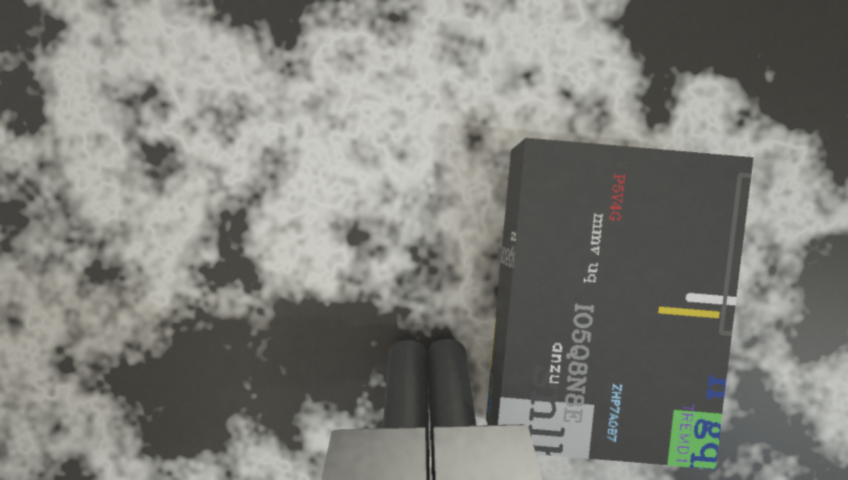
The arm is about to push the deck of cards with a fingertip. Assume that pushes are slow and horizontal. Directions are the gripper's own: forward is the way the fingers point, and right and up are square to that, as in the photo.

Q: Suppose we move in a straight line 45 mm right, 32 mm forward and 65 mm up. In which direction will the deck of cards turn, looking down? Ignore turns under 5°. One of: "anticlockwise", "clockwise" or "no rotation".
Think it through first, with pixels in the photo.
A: The push goes from (427, 351) to (559, 130).
In the photo, it goes mostly up.
The center of mass is at (607, 300). Projected to the push's height, it's at (599, 297).
The push's line passes left of the center of mass.
Pushing up, left of the center of mass, turns it clockwise.
Answer: clockwise
